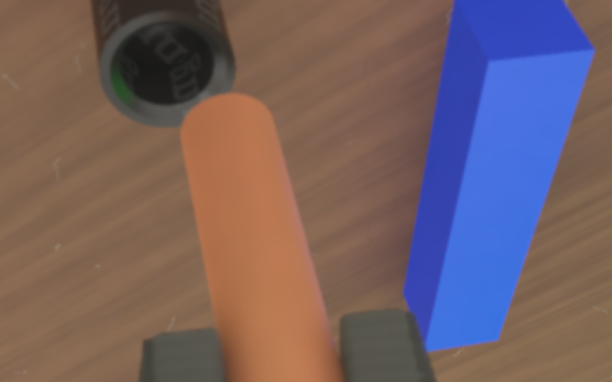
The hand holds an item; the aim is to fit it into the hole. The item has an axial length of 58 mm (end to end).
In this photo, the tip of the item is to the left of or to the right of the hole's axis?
right
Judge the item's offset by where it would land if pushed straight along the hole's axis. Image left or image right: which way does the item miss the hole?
Image right
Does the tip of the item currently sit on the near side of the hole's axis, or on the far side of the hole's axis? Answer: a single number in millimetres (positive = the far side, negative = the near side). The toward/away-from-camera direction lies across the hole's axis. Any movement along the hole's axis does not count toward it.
+5
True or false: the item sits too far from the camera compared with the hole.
True
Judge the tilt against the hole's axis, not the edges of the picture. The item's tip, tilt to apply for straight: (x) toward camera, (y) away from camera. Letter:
y
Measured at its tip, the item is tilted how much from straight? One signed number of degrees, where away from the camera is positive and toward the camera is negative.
-1.7°
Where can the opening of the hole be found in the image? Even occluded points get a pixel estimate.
(168, 73)
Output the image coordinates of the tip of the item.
(227, 132)
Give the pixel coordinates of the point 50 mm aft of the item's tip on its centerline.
(283, 371)
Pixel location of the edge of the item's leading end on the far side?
(234, 165)
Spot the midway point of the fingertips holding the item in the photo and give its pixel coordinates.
(281, 350)
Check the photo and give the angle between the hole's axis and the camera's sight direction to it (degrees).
36.3°
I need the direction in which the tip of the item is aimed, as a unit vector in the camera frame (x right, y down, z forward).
[-0.21, -0.82, 0.54]
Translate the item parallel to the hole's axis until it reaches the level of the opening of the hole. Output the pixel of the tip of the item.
(216, 86)
